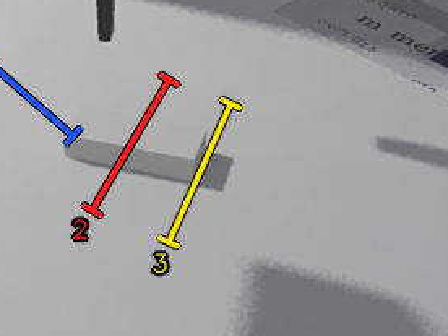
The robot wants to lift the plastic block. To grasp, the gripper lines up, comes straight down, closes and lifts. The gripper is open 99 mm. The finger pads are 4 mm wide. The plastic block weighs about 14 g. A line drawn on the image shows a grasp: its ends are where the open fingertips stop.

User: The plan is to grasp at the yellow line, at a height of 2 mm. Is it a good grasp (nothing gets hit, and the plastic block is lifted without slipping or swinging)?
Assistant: No
